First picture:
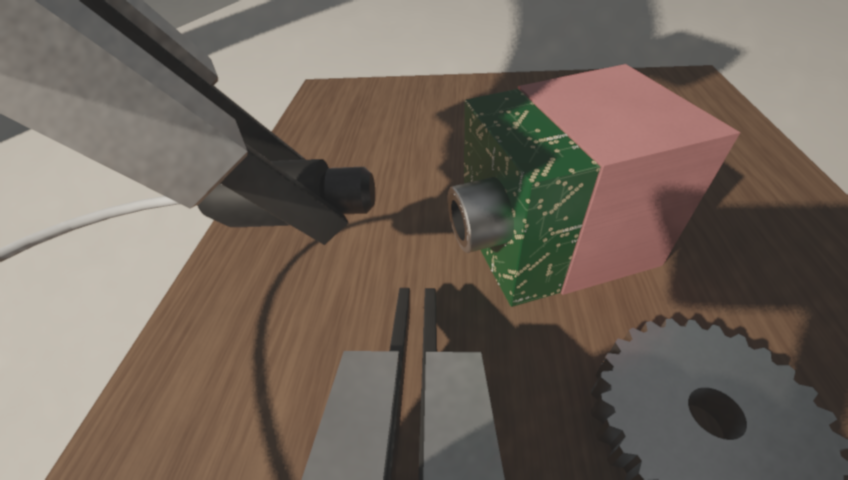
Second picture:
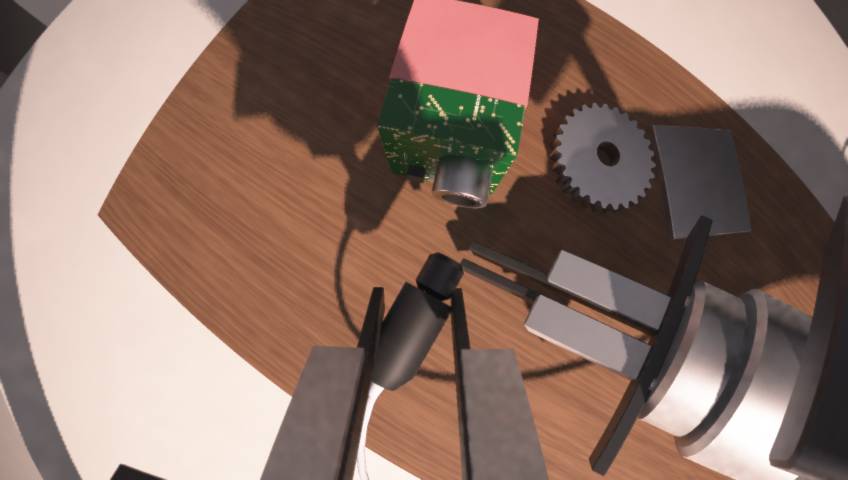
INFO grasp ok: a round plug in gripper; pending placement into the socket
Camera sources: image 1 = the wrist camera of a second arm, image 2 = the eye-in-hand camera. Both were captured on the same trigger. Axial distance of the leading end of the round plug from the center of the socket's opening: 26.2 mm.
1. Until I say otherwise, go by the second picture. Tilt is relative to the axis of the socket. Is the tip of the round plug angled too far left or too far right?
Too far right
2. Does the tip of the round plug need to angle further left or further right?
Further left
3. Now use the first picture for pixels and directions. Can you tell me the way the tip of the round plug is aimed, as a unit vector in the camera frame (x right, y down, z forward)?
[1.00, -0.03, -0.05]
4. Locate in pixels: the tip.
(372, 189)
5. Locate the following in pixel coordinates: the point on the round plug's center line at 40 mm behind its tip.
(237, 195)
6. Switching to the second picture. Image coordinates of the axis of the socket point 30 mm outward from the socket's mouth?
(442, 272)
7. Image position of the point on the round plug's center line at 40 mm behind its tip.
(392, 359)
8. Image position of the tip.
(449, 259)
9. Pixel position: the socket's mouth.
(458, 200)
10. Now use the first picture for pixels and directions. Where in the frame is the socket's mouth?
(458, 220)
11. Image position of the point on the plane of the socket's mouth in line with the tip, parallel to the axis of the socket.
(458, 170)
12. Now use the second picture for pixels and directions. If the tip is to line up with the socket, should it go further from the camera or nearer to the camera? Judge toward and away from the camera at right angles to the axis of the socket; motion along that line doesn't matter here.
further
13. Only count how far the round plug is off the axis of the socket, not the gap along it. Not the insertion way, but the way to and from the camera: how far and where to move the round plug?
21 mm farther from the camera
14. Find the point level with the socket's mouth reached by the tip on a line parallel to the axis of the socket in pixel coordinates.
(465, 186)
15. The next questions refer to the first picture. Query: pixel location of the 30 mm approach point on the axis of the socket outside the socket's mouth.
(371, 242)
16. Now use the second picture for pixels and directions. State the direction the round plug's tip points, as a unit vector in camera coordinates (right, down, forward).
[0.49, -0.86, 0.11]
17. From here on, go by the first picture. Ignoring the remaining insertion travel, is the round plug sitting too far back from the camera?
No.
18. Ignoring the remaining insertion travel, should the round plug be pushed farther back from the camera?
Yes.
